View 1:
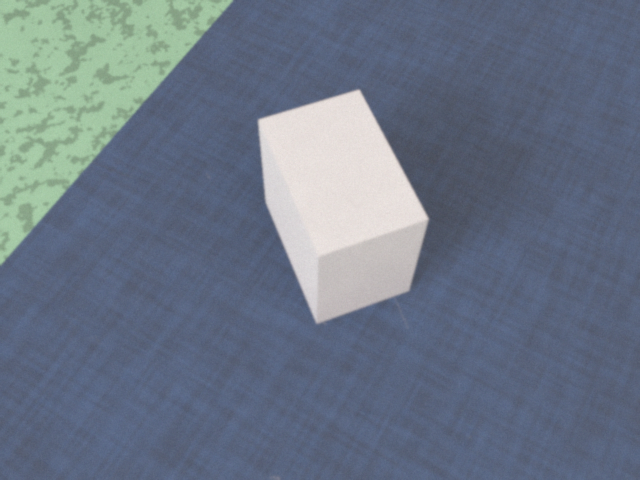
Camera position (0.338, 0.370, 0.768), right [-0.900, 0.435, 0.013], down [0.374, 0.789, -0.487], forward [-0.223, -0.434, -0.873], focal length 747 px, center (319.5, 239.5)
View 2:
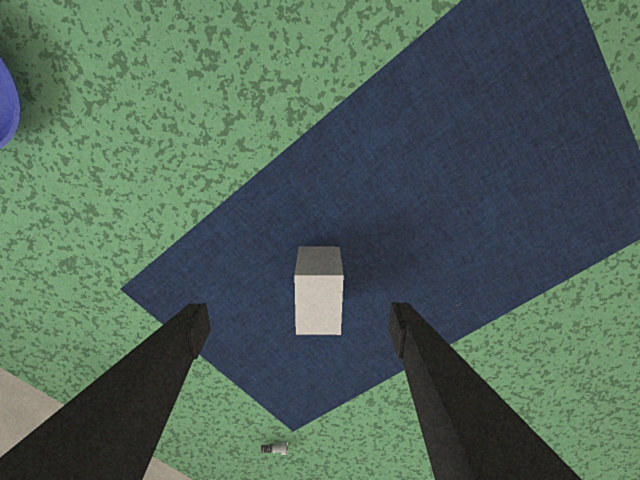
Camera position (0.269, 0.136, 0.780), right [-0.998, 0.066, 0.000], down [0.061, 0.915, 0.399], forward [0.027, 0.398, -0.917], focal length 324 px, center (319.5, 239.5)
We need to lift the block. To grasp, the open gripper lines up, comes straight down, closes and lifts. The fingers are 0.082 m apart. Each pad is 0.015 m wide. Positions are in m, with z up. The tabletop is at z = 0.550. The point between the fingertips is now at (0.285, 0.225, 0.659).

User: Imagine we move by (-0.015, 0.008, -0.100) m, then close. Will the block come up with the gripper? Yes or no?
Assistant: No

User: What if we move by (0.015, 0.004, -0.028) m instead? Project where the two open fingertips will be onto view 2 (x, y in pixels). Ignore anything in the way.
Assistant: (199, 291) and (351, 291)

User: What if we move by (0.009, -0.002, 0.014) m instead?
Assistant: (174, 335) and (374, 334)
